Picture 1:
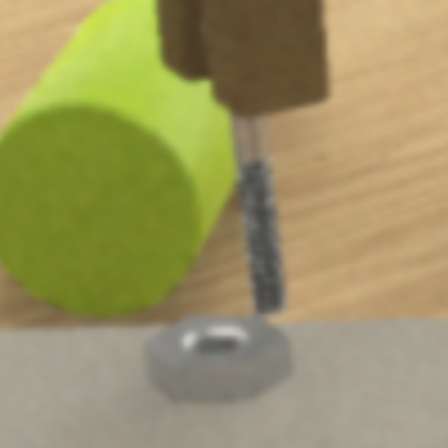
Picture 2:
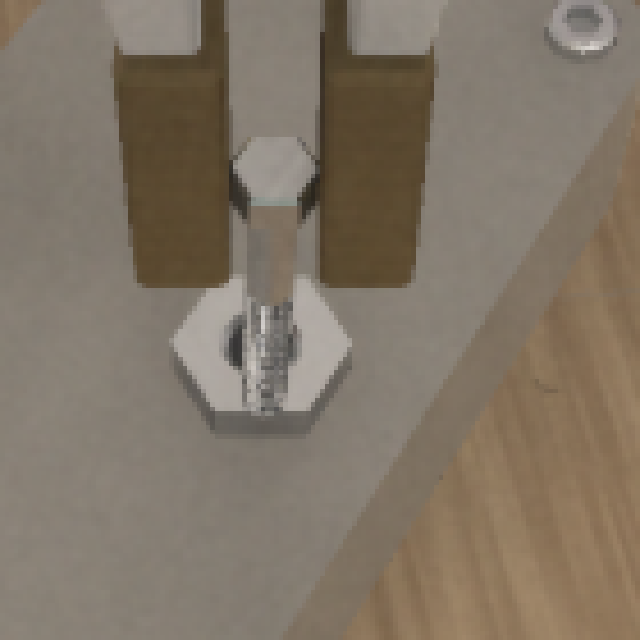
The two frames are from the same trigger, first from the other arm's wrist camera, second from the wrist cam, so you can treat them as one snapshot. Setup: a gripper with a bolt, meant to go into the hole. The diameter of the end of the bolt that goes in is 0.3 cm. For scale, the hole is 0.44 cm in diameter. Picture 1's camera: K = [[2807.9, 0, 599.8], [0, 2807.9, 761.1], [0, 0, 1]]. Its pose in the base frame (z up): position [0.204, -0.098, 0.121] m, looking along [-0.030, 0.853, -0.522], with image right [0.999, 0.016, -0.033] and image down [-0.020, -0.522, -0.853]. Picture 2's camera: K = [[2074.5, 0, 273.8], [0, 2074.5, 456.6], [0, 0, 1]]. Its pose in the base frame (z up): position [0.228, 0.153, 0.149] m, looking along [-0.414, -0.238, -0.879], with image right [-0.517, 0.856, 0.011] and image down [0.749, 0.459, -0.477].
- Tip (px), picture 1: (270, 309)
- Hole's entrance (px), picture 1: (216, 340)
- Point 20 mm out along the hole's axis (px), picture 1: (189, 102)
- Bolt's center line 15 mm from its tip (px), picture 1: (249, 132)
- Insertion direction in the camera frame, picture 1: [0.03, 0.85, 0.52]
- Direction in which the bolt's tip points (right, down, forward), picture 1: [0.05, 0.86, 0.51]
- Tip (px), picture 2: (264, 398)
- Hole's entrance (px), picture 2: (261, 342)
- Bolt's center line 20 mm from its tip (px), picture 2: (272, 216)
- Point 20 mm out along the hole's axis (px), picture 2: (263, 161)
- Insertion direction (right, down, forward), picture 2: [-0.01, 0.48, 0.88]
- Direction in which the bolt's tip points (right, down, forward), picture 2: [-0.03, 0.49, 0.87]
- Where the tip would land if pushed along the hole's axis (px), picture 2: (264, 409)
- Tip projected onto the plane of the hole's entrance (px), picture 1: (272, 325)
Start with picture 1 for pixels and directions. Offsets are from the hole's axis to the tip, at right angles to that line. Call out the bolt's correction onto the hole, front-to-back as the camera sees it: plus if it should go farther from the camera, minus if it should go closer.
-2.1 mm
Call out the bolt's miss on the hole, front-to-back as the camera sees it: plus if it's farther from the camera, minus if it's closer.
+2.1 mm
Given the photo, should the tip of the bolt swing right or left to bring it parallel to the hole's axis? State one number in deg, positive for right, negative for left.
-1.0
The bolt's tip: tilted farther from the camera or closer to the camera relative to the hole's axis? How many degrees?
Closer, 0.6°
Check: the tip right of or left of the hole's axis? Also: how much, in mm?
Right, 4.7 mm
